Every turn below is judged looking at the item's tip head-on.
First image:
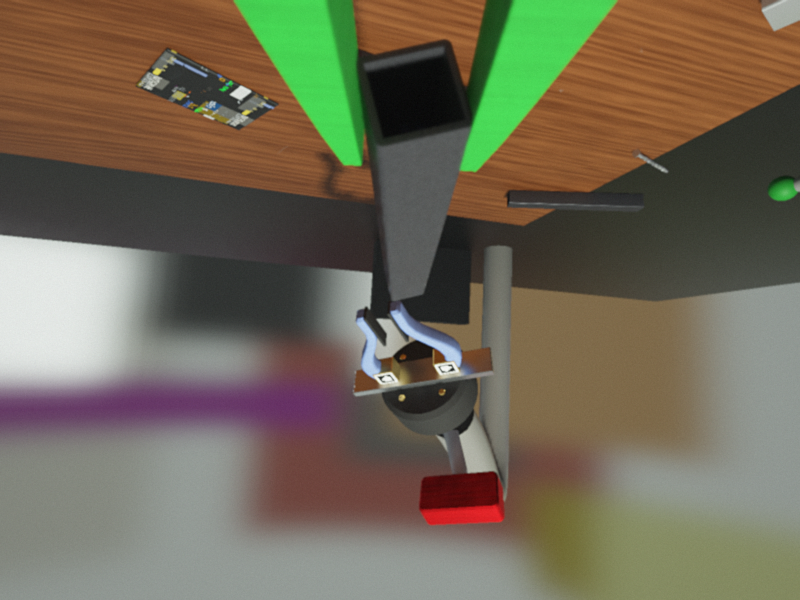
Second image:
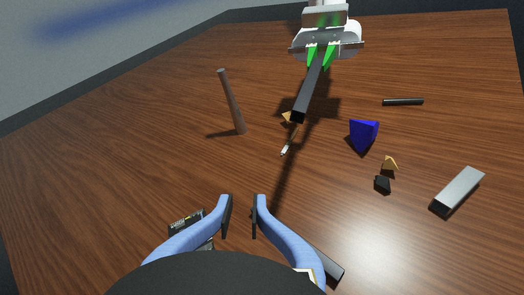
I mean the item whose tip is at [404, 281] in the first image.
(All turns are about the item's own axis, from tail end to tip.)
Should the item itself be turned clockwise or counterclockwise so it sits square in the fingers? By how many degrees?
17° counterclockwise
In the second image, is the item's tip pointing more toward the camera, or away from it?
Toward
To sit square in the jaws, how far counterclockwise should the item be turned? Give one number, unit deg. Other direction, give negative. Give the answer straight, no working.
17
